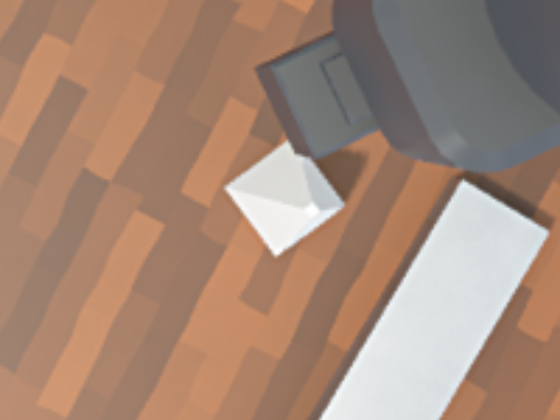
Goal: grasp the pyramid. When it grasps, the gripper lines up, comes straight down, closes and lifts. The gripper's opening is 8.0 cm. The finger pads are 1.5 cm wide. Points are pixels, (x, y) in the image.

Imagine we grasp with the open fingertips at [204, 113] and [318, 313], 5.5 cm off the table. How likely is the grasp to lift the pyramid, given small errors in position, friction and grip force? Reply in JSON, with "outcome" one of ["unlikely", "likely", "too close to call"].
{"outcome": "too close to call"}
